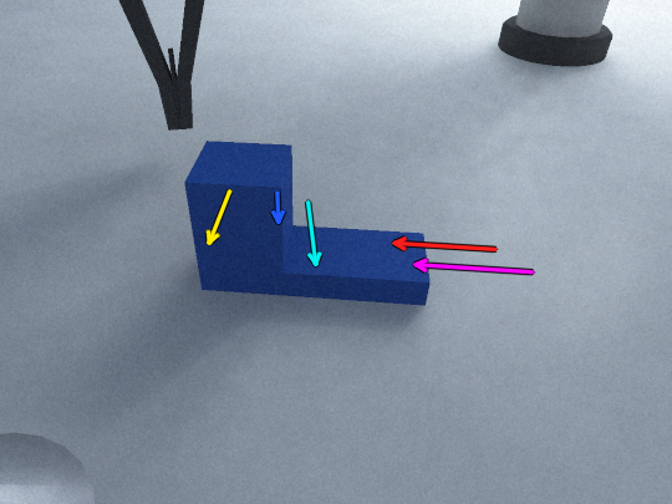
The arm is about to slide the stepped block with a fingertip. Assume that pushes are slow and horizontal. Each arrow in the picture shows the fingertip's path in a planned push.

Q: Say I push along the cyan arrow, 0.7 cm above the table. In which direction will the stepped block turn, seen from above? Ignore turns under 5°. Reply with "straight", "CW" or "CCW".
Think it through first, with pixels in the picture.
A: The push goes from [308, 202] to [315, 264].
In the picture, it goes mostly down.
The center of mass is at [278, 232]. Projected to the push's height, it's at [279, 257].
The push's line passes right of the center of mass.
Pushing down, right of the center of mass, turns it clockwise.
Answer: CW
